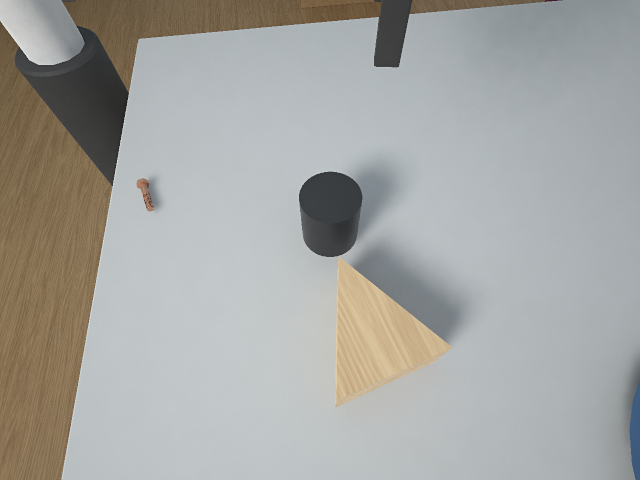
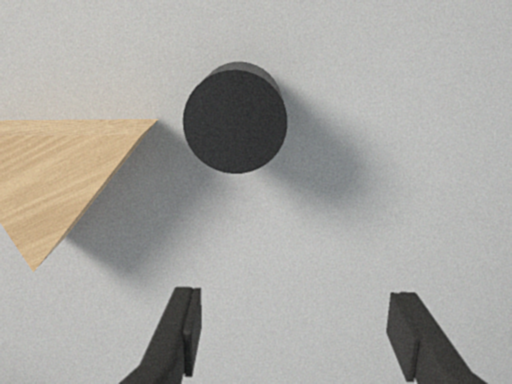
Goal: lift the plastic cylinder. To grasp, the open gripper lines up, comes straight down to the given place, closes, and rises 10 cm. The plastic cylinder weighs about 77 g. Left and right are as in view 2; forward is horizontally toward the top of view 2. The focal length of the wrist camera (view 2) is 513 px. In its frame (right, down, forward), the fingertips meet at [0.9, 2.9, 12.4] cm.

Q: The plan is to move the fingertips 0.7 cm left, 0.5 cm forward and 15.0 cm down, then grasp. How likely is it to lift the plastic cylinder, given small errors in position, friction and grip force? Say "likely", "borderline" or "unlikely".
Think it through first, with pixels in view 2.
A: Open fingertips: [219, 148] and [306, 150]
Their height above the table: 1.4 cm
Way in: a finger hits the plastic cylinder at [213, 168].
Answer: unlikely

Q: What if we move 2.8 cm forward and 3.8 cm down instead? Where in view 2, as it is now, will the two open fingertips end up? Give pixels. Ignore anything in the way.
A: [212, 157] and [364, 160]
